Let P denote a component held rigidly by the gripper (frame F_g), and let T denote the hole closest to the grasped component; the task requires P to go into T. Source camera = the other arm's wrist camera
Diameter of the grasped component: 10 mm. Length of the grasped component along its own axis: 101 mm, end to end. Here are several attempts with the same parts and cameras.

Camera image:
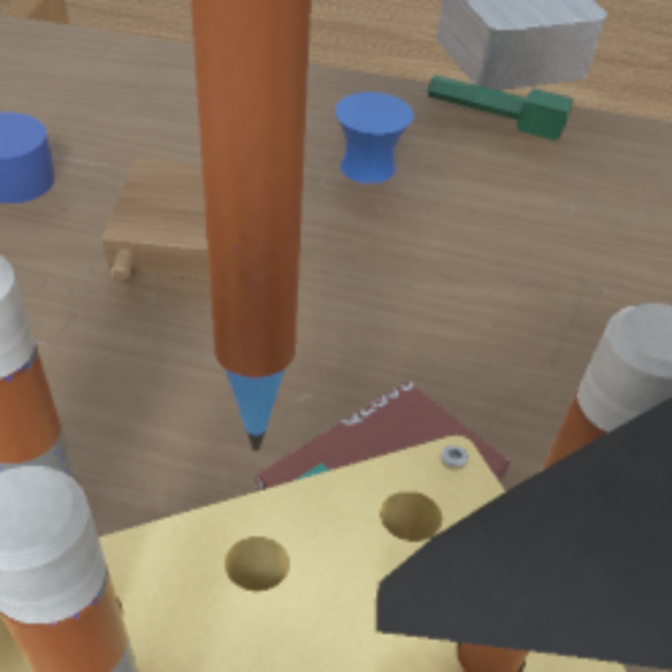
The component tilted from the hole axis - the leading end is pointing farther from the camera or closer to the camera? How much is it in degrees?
0°

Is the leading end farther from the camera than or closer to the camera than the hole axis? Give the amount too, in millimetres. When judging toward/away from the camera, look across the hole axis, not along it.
0.0 mm

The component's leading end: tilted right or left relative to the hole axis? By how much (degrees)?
0°

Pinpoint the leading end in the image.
(256,448)

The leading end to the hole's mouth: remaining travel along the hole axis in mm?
29.6 mm

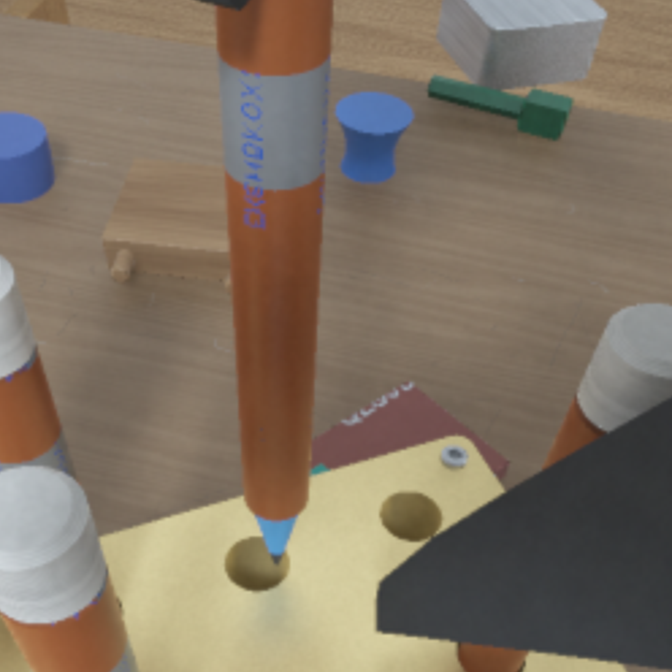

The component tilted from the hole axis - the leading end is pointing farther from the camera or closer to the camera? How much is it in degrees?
1° closer

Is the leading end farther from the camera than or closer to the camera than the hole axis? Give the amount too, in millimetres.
0.7 mm closer

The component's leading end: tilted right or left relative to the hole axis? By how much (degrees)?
1° right

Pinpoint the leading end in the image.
(276,562)

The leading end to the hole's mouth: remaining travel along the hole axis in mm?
1.3 mm

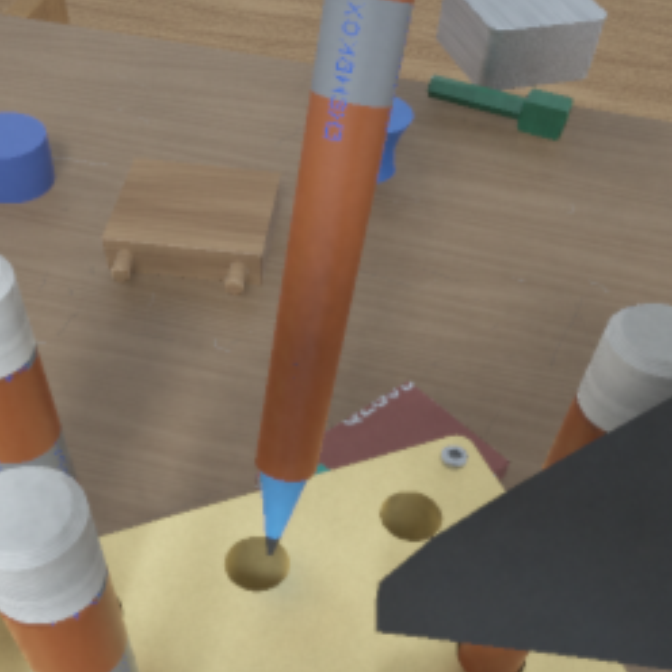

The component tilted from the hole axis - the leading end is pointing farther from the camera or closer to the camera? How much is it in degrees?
18° closer

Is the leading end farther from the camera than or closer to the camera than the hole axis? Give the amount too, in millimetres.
1.7 mm farther

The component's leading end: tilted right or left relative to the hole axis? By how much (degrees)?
8° left

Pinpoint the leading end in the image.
(269,554)

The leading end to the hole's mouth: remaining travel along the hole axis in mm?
0.3 mm
